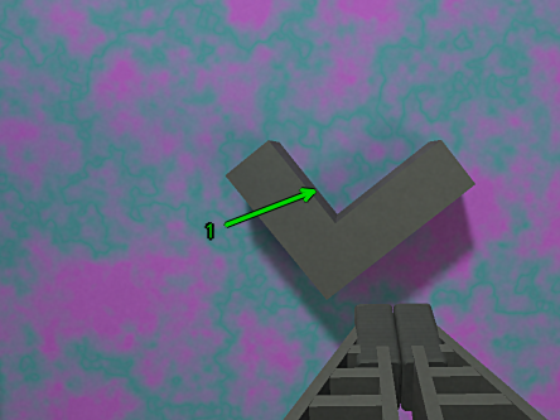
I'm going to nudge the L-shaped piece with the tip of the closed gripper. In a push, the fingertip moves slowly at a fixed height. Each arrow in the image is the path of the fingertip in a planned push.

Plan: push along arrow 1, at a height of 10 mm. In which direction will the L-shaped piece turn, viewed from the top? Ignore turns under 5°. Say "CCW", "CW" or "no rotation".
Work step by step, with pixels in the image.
The push goes from (226, 224) to (313, 191).
In the image, it goes mostly right.
The center of mass is at (346, 209).
The push's line passes above the center of mass.
Pushing right, above the center of mass, turns it clockwise.
Answer: CW
